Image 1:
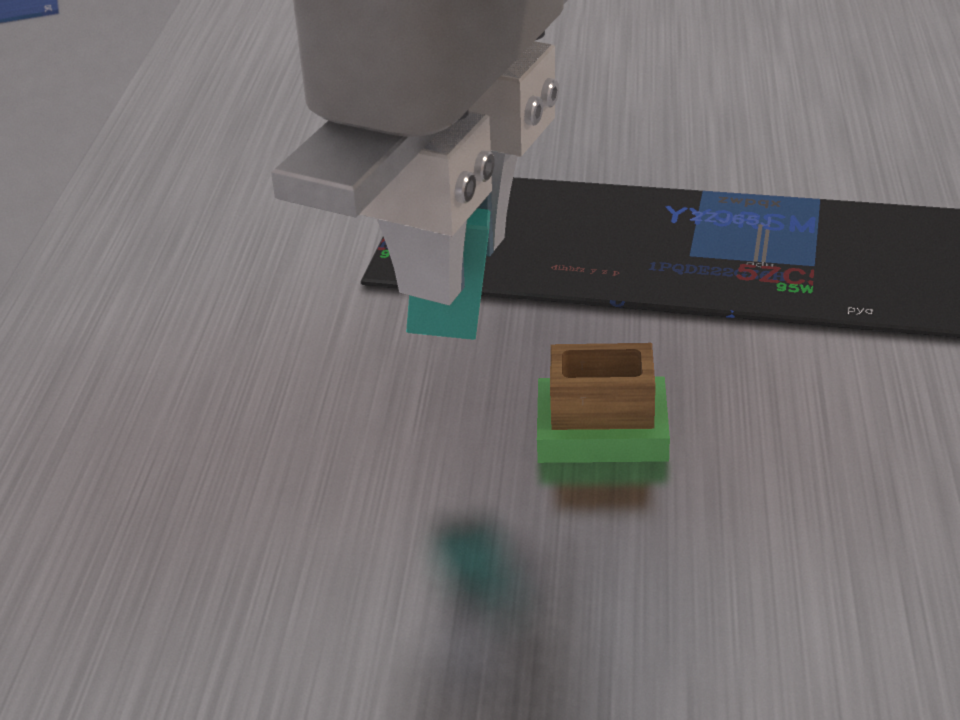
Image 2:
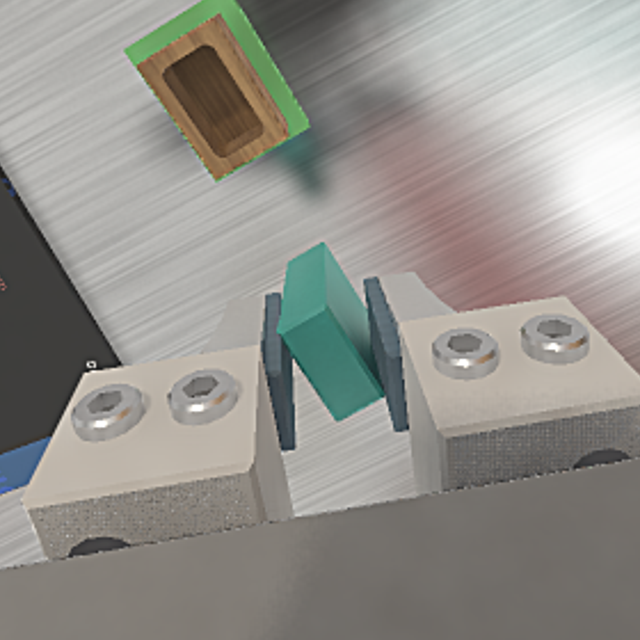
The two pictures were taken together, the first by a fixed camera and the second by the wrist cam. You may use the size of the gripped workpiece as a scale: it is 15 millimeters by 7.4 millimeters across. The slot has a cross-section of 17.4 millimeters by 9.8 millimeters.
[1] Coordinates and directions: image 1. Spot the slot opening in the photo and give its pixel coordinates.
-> (601, 363)

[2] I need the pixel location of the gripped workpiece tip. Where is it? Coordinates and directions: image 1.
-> (441, 327)

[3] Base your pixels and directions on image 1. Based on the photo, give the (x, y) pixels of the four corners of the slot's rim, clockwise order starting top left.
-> (562, 350), (640, 349), (642, 376), (562, 377)

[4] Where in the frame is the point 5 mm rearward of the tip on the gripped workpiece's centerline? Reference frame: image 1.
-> (443, 309)

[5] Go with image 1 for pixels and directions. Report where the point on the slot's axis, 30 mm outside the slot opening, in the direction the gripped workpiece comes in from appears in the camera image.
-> (601, 249)

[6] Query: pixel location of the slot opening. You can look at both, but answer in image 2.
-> (214, 103)

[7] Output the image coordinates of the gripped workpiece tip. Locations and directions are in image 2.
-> (328, 286)

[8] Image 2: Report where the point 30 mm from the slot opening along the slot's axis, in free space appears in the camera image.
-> (194, 150)

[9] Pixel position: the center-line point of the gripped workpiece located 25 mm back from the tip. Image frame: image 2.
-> (331, 351)

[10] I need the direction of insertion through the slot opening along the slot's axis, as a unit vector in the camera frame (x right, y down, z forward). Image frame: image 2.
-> [-0.11, -0.38, 0.92]

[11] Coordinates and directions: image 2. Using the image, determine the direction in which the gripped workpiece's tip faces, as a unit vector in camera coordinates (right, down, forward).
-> [-0.04, -0.25, 0.97]

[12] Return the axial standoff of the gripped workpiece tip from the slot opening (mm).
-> 11.1 mm

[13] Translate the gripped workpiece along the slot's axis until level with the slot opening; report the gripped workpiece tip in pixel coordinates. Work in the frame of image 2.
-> (322, 259)

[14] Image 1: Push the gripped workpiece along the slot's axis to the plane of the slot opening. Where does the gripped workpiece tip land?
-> (445, 367)

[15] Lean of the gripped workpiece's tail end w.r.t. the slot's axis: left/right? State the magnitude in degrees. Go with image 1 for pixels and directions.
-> Right, 8.9°

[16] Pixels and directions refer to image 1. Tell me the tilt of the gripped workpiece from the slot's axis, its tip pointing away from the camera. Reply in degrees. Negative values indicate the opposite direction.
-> +0.9

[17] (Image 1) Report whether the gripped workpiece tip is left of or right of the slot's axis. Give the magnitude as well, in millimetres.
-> Left, 34.4 mm

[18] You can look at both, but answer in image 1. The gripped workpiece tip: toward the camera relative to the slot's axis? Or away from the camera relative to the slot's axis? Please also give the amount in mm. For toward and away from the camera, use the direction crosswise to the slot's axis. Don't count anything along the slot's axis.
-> Away, 1.2 mm

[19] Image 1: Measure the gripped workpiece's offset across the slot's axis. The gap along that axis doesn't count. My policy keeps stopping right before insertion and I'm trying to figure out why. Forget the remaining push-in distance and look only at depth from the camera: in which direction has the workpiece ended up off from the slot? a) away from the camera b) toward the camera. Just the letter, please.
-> a

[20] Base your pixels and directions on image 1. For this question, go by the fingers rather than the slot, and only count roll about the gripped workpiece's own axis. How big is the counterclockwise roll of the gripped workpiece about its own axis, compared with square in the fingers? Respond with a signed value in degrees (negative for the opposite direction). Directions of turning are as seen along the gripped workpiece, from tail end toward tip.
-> +22.9
